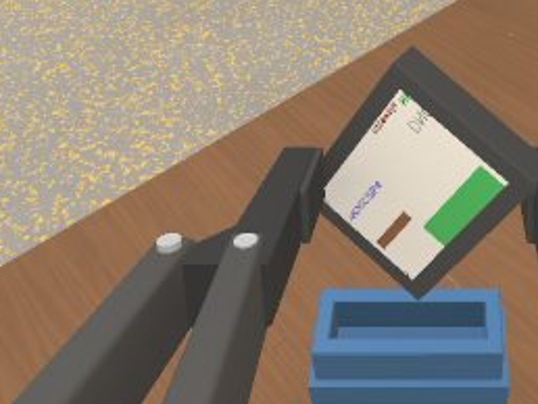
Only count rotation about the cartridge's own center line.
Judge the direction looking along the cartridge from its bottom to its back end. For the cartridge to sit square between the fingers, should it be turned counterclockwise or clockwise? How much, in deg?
Clockwise, 27°
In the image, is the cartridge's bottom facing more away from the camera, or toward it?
Away
